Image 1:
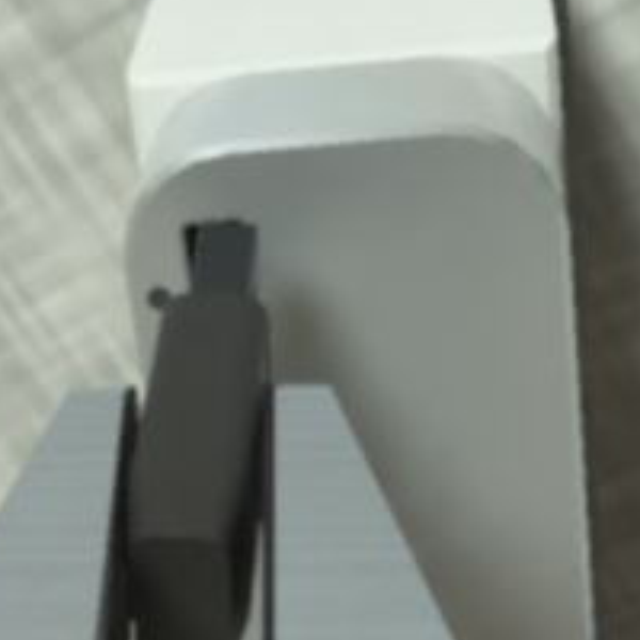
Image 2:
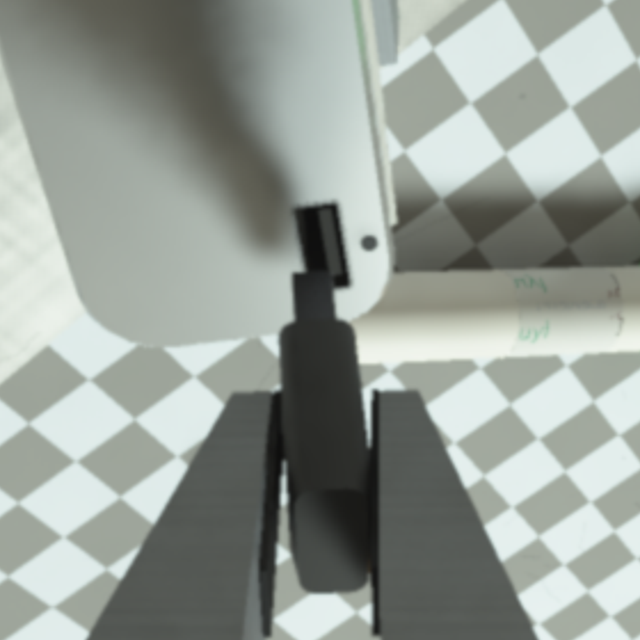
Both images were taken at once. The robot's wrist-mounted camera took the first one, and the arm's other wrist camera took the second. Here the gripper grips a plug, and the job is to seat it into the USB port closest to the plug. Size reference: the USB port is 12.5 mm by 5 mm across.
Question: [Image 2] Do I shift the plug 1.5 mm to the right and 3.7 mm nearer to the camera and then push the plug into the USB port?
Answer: No. Tilt the plug's rear end 9 degrees further from the camera, pivoting on its tip. Twist it 6 degrees anticlockwise, as seen from its rear end. Then make that move, and push it straight in.
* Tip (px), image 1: x=231, y=286
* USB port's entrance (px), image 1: x=221, y=291
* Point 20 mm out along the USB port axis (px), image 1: x=201, y=398
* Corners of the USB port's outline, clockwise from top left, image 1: x=182, y=224, x=241, y=219, x=259, y=356, x=201, y=361
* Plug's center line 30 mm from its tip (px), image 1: x=194, y=522
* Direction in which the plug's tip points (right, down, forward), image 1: [0.07, -0.60, 0.79]
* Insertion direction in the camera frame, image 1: [0.06, -0.47, 0.88]
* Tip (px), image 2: x=313, y=316
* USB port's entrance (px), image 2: x=322, y=248
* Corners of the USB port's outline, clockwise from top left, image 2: x=292, y=207, x=337, y=201, x=351, y=286, x=309, y=292
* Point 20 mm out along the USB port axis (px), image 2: x=330, y=369
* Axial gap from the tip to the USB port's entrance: 7.4 mm
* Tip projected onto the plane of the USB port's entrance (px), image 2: x=311, y=274
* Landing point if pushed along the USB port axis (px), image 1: x=238, y=250
